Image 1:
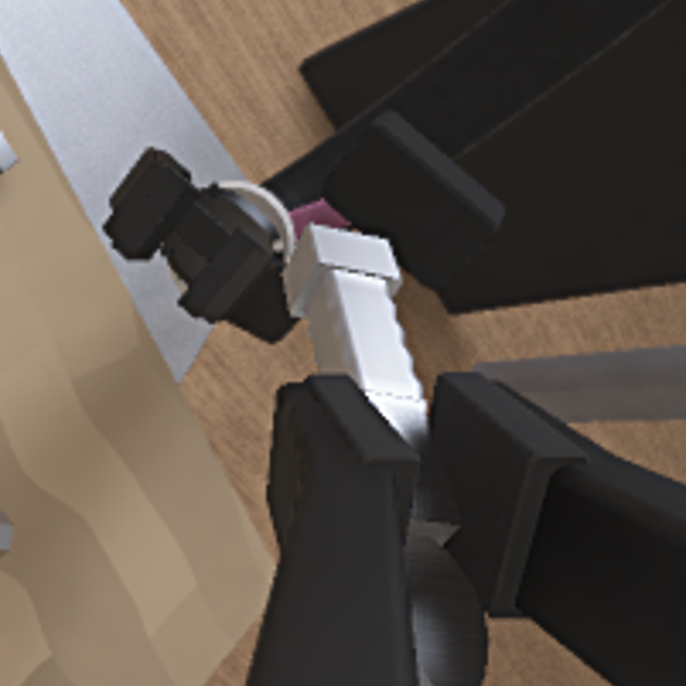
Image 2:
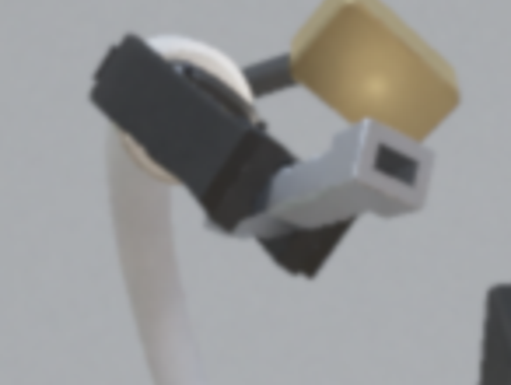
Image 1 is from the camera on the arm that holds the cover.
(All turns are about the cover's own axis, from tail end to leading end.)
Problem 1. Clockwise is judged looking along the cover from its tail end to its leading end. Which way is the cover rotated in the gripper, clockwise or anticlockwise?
Clockwise
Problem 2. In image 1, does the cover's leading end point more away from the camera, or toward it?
Away
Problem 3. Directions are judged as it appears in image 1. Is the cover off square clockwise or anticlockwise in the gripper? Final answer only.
Clockwise
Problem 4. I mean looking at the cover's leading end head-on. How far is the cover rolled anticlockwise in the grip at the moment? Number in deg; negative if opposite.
13
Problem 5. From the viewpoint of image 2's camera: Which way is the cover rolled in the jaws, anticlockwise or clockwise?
Anticlockwise
